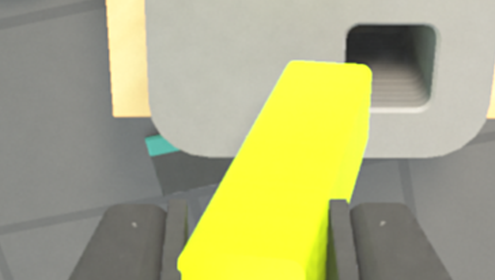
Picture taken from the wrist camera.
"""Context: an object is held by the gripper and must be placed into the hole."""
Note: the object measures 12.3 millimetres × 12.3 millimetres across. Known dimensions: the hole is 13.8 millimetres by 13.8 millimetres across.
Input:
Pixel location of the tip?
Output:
(326, 104)
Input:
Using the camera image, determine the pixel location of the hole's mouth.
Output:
(389, 68)
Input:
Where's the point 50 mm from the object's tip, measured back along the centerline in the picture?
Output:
(263, 255)
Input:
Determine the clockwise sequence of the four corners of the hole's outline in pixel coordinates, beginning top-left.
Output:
(346, 25), (438, 26), (430, 109), (342, 109)
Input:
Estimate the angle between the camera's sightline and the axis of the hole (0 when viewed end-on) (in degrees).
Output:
25 degrees
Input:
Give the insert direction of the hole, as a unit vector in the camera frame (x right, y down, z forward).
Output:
[-0.01, -0.55, 0.84]
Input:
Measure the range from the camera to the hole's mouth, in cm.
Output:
18.2 cm
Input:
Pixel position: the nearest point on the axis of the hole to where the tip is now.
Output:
(398, 103)
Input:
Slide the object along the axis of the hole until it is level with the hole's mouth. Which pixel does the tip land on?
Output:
(322, 69)
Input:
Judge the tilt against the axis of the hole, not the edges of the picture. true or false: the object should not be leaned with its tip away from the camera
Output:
true
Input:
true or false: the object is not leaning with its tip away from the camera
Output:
false
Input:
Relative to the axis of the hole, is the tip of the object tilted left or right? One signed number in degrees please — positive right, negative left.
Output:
10
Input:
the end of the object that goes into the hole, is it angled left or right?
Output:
right
